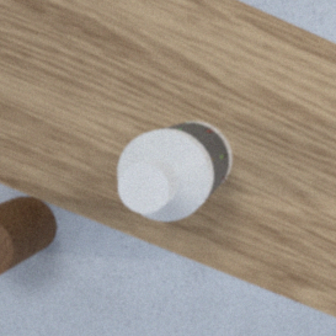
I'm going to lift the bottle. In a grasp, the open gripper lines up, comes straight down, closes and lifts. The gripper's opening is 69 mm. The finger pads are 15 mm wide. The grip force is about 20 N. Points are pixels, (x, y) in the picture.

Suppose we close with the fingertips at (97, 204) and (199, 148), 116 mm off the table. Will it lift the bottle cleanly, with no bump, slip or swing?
Yes
